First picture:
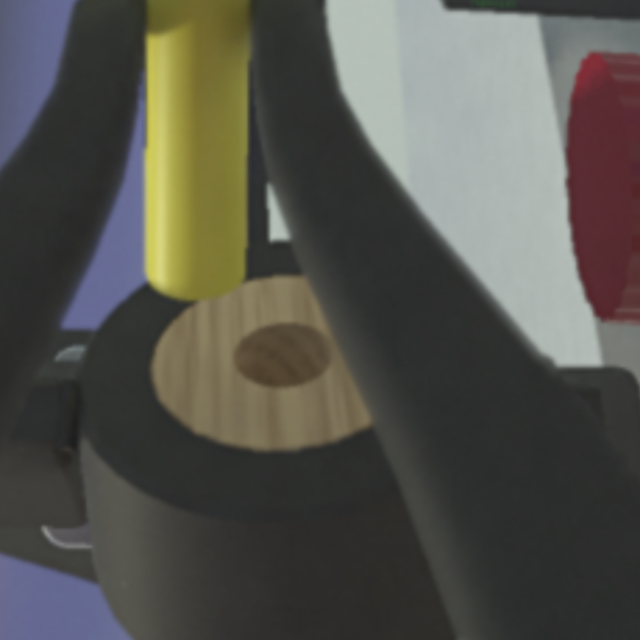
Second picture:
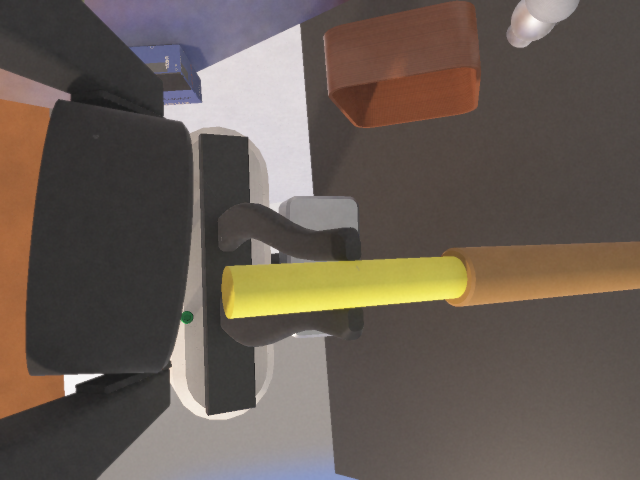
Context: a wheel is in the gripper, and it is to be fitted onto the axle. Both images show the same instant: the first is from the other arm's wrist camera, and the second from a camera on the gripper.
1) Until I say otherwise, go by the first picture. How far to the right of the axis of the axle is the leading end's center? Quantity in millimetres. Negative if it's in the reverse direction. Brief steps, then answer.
Leading end at x=283, y=354, axle at x=195, y=270
Gap along the axis ≈ 9.7 mm
Pushed straight on, it lands at x=285, y=261
Its miss has a component of 89.5 px right
Scale that way ≈ 10.59 px/mm
Offset = 89.5 / 10.59 = 8.5 mm
Final answer: 8.5

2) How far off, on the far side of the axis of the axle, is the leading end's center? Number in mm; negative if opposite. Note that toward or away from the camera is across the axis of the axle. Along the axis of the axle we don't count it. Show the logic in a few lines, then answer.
The first picture: leading end at x=283, y=354, axle at x=195, y=270
The second picture: leading end at x=170, y=245, axle at x=227, y=292
Let g be the gap along the axis, d the offset away from the first picture's camera, and s the offset to the right in the first picture
s ≈ 8.5 mm
In the first picture it looks 7.3 mm out along the axis: 0.84 g - 0.54 d + 0.02 s = 7.3
In the second picture it looks 8.9 mm out along the axis: 0.97 g - 0.23 d - 0.01 s = 8.9
Solving: g = 9.7 mm, d = 1.9 mm
Final answer: 1.9

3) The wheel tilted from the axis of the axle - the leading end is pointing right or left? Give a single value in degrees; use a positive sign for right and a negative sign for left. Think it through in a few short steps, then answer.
Leading end at x=283, y=354
10 mm back along its center line: x=292, y=447
If it were straight, that would be at x=281, y=447
The difference has a component of 10.7 px right
At about 10.3 px/mm, that's 10.7 / 10.3 = 1.0 mm
Its rear end leans asin(1.0 / 10) = 6° that way, so its leading end points left
Final answer: -6

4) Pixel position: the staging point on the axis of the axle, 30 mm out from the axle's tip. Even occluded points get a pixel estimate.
x=193, y=553

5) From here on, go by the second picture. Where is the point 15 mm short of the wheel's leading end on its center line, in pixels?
x=69, y=237

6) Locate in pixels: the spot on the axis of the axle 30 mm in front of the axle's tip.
x=30, y=305

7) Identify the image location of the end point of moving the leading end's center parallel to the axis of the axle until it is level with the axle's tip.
x=228, y=244

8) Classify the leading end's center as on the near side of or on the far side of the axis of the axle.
near side

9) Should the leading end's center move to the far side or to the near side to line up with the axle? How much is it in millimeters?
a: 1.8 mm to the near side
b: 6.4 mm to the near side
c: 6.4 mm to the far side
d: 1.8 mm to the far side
d
